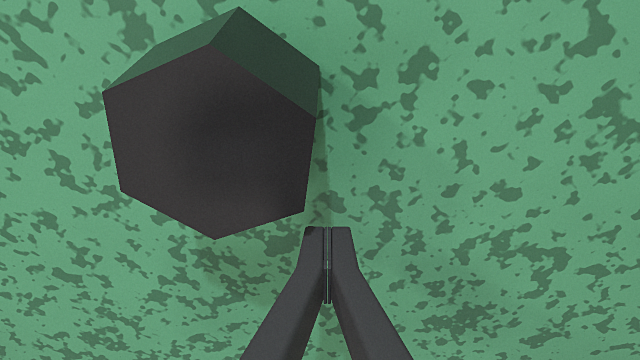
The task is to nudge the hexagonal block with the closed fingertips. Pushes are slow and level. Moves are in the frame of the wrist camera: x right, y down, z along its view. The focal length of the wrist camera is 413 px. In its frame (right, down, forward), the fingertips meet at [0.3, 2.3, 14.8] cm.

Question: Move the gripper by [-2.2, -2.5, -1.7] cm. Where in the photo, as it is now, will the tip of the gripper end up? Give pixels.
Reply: [257, 172]

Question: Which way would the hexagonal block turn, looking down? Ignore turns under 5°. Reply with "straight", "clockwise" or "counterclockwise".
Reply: straight

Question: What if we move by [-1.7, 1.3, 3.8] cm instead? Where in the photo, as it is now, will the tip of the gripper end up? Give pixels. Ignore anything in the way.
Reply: [289, 259]

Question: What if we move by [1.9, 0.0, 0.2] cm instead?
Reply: [379, 243]

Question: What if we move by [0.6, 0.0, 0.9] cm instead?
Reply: [341, 240]

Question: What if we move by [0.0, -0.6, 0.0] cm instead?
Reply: [327, 226]
